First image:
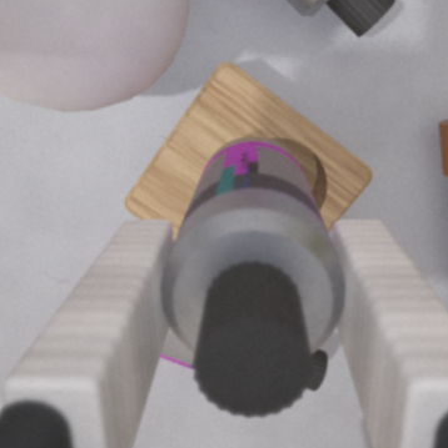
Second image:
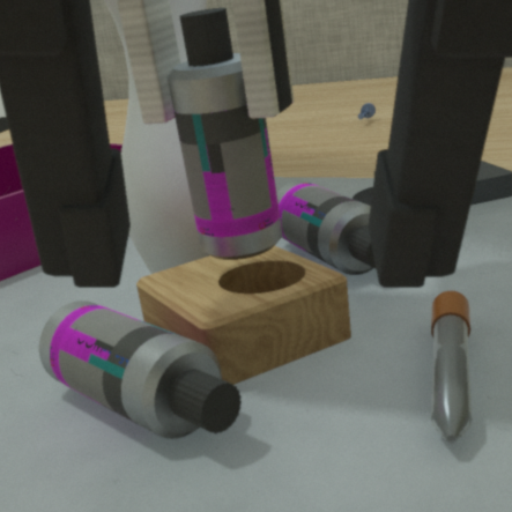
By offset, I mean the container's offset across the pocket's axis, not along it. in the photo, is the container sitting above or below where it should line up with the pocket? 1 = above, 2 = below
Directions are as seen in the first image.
1

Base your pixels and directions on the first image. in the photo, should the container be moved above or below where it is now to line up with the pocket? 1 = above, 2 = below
2

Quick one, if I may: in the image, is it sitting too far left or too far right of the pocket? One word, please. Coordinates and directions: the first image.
left

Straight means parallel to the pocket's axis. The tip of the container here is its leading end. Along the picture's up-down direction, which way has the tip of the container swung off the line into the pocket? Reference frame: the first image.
Upward
